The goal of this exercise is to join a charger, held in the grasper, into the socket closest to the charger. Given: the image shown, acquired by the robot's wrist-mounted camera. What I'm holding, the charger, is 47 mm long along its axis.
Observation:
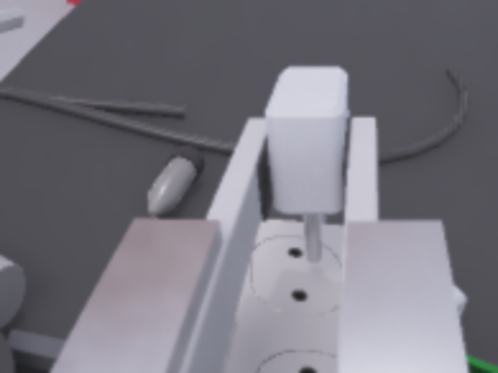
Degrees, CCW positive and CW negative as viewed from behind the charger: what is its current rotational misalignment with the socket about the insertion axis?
-10°

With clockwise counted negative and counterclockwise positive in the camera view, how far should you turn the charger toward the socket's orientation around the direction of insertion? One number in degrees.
+10°

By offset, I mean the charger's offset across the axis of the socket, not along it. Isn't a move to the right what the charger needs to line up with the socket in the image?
No

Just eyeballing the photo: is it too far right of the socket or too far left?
It's too far right.

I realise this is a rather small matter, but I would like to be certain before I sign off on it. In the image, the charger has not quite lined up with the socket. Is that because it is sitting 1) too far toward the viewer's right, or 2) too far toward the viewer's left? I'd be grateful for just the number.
1

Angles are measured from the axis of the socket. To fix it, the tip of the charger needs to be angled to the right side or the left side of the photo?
It needs to be angled to the left side.
